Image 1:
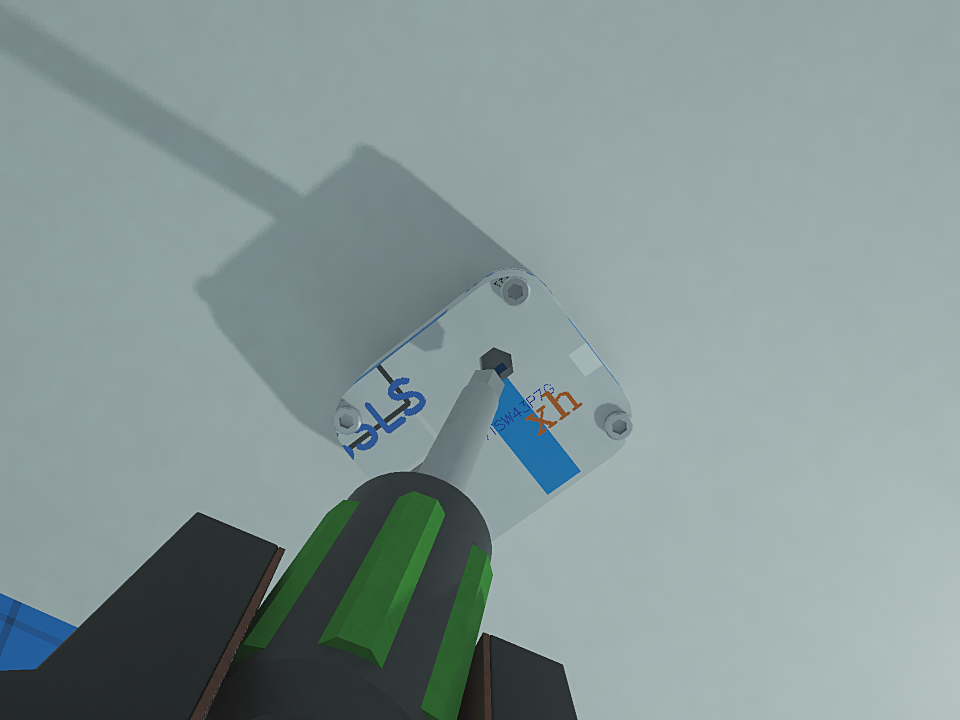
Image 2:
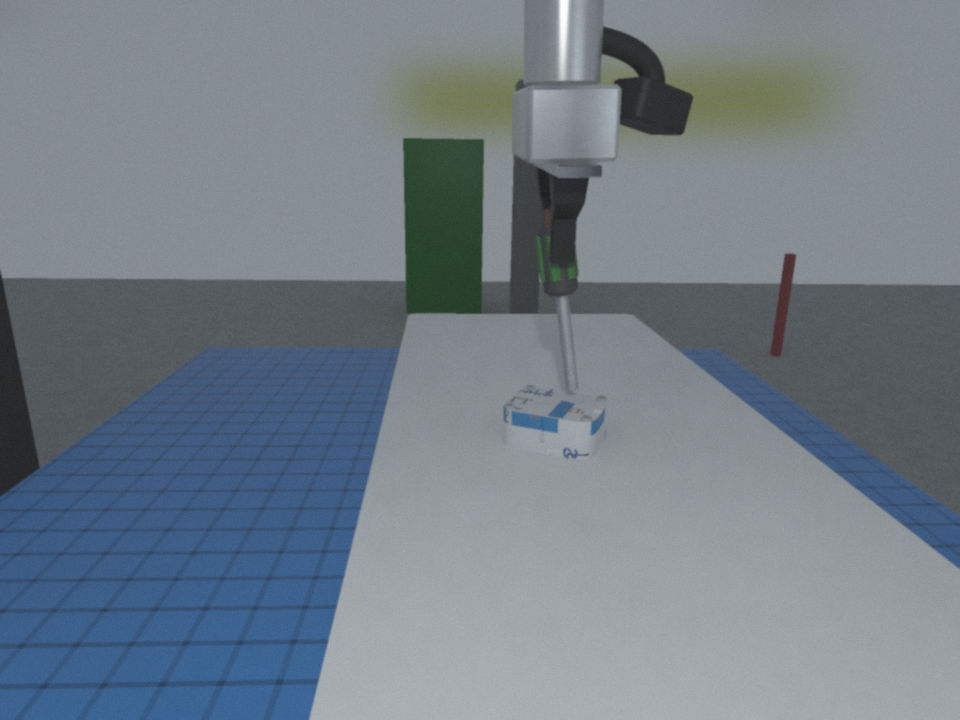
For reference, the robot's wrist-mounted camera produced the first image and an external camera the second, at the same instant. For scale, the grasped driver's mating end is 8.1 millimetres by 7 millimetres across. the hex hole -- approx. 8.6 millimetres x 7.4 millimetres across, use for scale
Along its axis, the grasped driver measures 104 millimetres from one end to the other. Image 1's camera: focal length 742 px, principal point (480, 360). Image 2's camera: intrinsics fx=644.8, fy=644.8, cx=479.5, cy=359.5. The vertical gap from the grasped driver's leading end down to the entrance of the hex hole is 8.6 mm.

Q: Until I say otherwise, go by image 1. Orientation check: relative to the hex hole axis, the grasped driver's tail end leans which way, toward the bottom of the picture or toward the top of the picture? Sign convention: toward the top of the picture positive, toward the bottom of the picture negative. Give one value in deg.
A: -6
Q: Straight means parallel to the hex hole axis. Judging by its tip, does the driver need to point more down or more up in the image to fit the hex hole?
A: down
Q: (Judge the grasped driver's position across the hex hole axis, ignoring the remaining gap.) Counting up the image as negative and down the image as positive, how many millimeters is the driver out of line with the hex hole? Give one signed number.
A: +2 mm
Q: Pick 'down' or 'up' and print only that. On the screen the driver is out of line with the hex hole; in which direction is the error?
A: down
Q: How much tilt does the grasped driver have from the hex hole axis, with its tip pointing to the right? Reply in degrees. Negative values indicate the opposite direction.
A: 7
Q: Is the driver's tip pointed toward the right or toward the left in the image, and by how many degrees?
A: Toward the right, 7°
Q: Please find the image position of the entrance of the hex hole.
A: (496, 365)
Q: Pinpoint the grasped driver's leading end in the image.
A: (486, 384)
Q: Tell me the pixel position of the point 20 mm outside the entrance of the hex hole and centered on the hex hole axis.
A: (494, 385)
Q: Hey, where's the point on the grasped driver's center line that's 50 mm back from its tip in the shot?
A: (436, 492)
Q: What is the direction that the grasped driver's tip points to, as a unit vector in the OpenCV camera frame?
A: [0.16, -0.30, 0.94]
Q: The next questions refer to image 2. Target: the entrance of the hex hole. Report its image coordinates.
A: (576, 401)
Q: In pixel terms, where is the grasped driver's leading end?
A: (572, 388)
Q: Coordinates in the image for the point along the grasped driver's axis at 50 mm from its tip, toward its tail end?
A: (563, 312)
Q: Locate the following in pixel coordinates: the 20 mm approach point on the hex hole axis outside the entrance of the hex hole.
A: (578, 372)
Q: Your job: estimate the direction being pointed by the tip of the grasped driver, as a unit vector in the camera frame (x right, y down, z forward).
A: [0.14, 0.96, 0.23]
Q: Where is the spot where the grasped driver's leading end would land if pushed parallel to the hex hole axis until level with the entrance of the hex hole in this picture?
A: (571, 401)
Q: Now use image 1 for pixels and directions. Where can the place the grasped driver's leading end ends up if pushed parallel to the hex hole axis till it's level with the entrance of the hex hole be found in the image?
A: (487, 375)
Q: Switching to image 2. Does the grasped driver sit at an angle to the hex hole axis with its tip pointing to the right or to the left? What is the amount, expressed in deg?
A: Right, 9°
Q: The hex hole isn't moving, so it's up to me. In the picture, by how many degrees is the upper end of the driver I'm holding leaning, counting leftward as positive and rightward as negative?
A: 9°
